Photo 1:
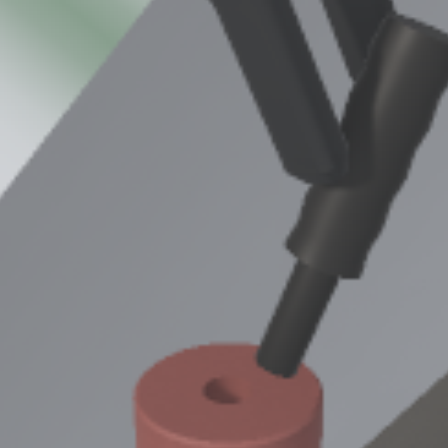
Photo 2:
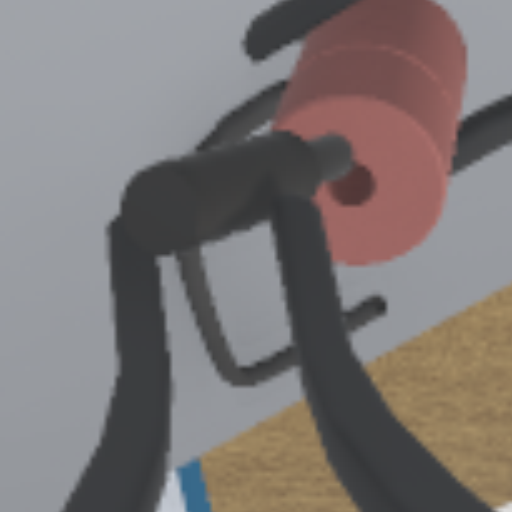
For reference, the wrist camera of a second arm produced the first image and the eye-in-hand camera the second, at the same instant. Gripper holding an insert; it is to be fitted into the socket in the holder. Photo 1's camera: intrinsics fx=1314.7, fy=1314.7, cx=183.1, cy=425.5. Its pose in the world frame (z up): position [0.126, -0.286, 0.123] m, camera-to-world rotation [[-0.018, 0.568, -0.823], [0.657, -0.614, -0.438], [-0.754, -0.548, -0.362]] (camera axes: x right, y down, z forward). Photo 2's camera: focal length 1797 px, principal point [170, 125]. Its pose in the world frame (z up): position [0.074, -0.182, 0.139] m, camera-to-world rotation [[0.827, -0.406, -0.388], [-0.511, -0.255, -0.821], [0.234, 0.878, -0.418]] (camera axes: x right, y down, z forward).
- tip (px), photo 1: [274, 366]
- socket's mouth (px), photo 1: [227, 389]
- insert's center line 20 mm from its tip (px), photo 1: [360, 176]
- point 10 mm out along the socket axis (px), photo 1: [226, 300]
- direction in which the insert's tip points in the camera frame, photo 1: [-0.35, 0.83, 0.44]
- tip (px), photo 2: [334, 155]
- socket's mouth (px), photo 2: [350, 183]
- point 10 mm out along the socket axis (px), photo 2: [336, 230]
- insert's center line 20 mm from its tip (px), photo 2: [238, 186]
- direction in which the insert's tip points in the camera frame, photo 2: [0.49, -0.12, 0.86]
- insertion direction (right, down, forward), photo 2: [0.21, -0.41, 0.89]
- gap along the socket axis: 3 mm
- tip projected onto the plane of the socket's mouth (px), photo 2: [339, 140]
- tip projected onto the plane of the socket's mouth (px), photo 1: [274, 396]
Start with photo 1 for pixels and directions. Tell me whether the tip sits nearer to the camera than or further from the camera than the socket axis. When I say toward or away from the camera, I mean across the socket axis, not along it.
nearer
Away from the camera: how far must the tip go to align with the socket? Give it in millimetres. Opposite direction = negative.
1
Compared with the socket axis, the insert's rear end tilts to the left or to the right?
right
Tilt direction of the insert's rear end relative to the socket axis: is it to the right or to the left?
right
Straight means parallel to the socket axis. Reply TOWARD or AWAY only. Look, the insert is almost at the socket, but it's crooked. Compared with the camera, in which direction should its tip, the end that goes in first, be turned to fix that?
AWAY
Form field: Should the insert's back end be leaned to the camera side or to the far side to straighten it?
The back end should be leaned 8° to the camera side.
